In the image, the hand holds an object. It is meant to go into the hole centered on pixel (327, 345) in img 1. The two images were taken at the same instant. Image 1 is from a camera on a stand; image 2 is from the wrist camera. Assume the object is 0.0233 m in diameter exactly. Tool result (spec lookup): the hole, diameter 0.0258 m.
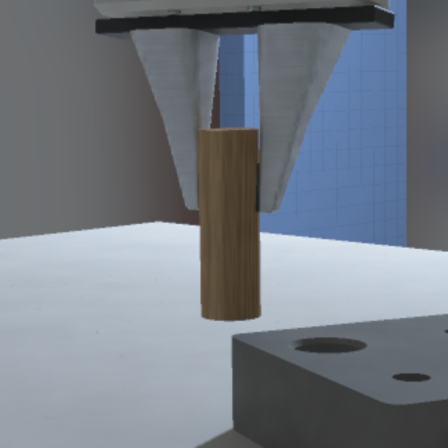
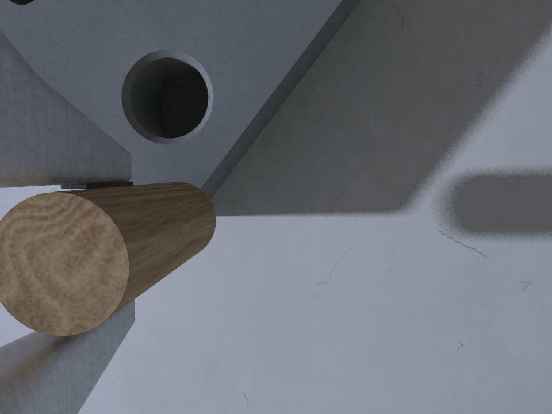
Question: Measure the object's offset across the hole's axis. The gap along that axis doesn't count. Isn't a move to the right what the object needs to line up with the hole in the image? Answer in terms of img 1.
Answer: Yes

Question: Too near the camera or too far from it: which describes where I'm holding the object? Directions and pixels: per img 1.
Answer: Too far from it.
